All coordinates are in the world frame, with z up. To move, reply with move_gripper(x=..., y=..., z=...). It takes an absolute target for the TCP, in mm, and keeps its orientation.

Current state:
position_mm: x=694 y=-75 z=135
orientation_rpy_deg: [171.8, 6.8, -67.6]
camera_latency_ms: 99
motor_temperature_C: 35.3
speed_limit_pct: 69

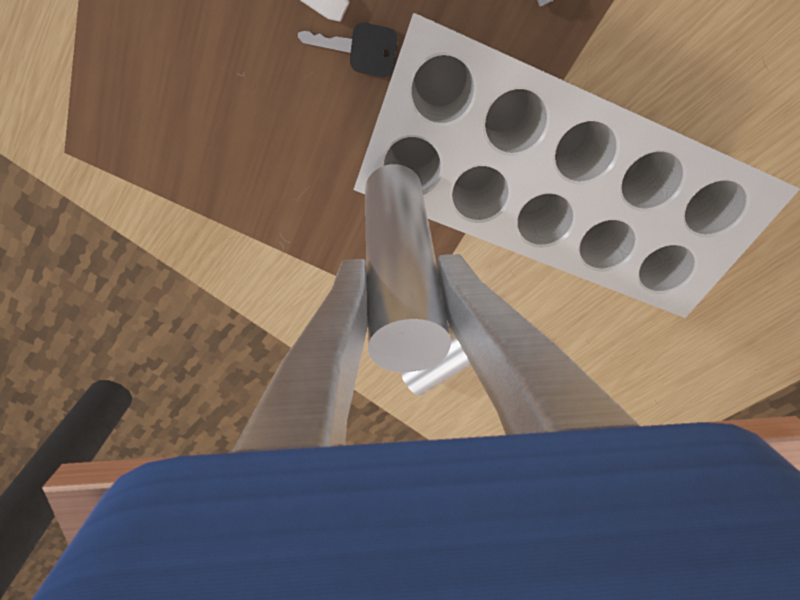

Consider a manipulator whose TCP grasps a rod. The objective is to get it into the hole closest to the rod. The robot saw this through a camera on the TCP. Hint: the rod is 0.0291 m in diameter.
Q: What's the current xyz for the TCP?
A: x=694 y=-75 z=135
